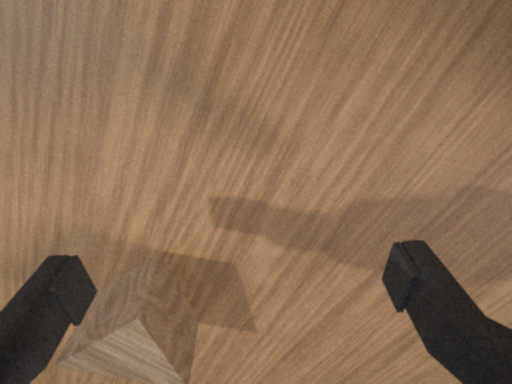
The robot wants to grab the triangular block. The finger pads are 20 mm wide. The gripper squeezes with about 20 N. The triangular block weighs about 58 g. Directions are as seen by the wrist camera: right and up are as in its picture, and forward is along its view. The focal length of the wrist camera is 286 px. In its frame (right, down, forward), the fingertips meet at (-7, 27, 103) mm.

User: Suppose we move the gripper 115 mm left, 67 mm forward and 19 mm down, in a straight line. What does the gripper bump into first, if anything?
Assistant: The triangular block

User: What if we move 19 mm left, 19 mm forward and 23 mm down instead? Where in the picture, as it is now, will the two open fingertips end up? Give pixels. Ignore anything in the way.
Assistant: (71, 313) and (321, 303)

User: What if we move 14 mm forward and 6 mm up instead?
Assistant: (108, 248) and (370, 237)

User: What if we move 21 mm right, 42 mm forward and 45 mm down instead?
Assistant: (177, 337) and (389, 329)
